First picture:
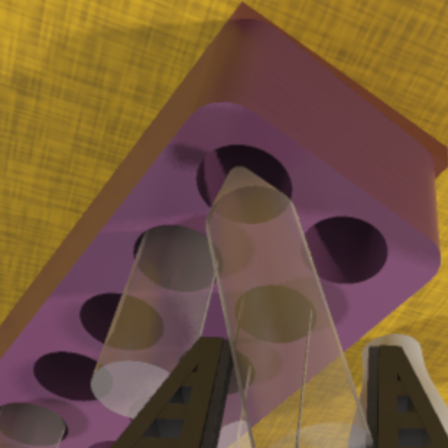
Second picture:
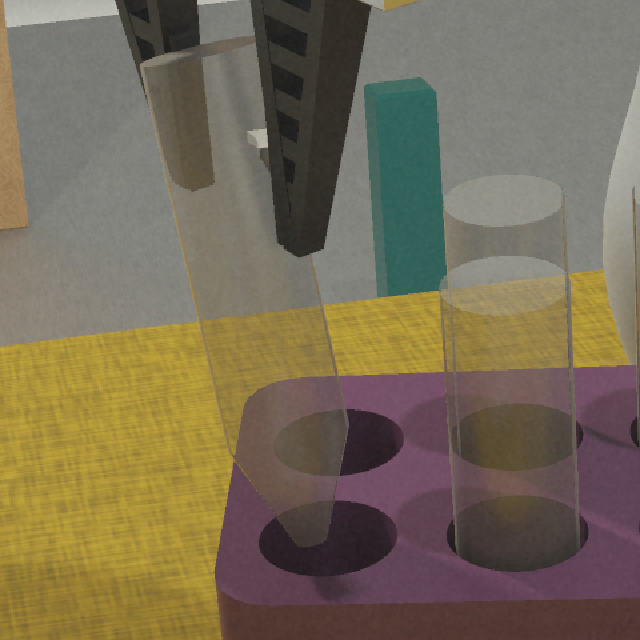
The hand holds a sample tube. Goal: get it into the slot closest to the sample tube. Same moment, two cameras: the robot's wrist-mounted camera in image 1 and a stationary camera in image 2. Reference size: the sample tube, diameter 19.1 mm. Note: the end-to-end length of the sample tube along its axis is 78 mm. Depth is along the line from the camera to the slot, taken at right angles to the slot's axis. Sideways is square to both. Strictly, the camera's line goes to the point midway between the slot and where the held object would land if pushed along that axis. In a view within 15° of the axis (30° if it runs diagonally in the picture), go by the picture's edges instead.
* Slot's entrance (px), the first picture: (244,185)
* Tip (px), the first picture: (239,175)
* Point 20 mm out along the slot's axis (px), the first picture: (232,240)
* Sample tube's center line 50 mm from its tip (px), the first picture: (282,335)
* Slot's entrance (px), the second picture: (327,537)
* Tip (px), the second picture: (311,541)
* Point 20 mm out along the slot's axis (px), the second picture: (317,426)
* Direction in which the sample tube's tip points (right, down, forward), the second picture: [0.22, 0.96, 0.19]
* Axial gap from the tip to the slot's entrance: 1.1 mm
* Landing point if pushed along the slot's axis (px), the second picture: (312,547)
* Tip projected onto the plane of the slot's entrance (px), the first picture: (240,172)
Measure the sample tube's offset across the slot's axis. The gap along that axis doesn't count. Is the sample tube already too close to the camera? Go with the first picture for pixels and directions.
Yes
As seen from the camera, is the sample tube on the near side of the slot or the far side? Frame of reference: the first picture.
near
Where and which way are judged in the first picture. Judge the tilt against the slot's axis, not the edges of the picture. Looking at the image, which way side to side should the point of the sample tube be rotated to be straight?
Right
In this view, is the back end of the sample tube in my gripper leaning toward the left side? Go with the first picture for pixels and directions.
No
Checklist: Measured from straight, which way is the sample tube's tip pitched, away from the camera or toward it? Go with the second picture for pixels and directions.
The tip is pitched 15° toward the camera.
